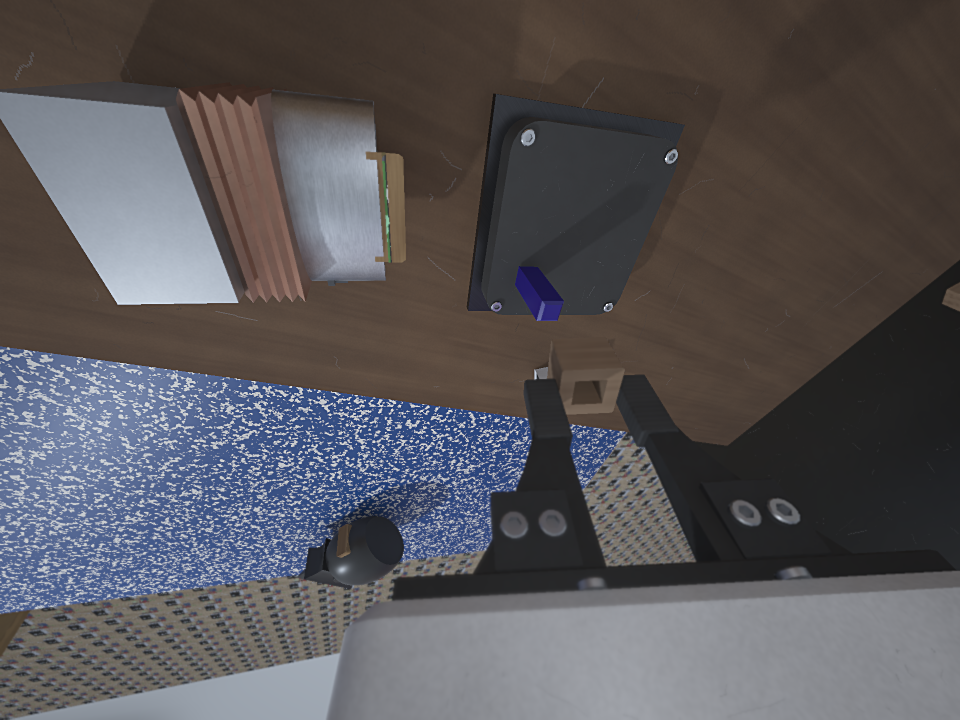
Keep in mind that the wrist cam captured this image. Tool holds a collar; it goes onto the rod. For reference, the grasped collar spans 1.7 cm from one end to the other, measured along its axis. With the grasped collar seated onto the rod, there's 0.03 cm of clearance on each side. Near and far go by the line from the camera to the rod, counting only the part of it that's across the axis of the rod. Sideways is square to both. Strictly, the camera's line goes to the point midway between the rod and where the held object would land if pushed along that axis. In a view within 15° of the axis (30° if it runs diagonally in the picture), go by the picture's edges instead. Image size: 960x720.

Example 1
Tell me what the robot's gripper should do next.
Swing the collar's rear end 6° to the right and 9° away from the viewer, pivoting on its leading end. Twist it 9° clockwise, as seen from its rear end. Shift the collar 2.2 mm to the right and 3.0 mm toward the viewer. Then guide it straight on.
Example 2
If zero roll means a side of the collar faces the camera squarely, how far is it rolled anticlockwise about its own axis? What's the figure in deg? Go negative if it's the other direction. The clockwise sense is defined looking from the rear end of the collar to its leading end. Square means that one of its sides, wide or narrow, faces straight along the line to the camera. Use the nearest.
-25
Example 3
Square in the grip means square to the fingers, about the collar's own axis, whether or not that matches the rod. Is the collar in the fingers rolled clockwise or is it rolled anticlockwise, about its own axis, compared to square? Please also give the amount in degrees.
0°
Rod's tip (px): (551, 312)
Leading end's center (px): (575, 359)
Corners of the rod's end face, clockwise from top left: (545, 304), (561, 304), (556, 320), (540, 320)
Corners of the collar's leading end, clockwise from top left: (551, 338), (606, 336), (597, 378), (546, 381)
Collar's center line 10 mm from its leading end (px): (582, 378)
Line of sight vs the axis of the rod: 40°
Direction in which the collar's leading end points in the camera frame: [-0.03, -0.60, 0.80]
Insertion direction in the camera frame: [-0.21, -0.64, 0.74]
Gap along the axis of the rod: 24.9 mm
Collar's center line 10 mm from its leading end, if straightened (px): (587, 379)
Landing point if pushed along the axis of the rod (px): (549, 320)
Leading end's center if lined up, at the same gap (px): (577, 351)
